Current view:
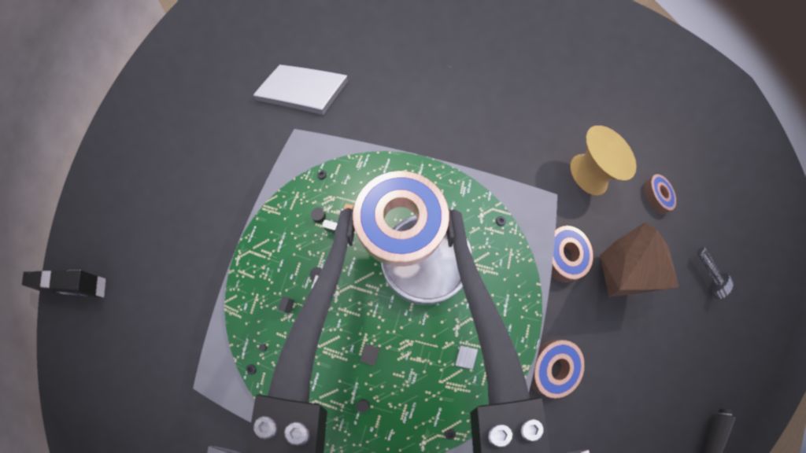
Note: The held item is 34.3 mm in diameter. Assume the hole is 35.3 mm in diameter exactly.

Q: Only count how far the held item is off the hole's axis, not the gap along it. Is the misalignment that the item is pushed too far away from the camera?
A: Yes
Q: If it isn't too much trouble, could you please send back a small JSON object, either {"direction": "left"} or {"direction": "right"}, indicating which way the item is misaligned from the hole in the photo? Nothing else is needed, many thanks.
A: {"direction": "left"}
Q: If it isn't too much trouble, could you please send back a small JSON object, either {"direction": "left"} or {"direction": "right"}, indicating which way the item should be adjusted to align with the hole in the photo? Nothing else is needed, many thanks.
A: {"direction": "right"}
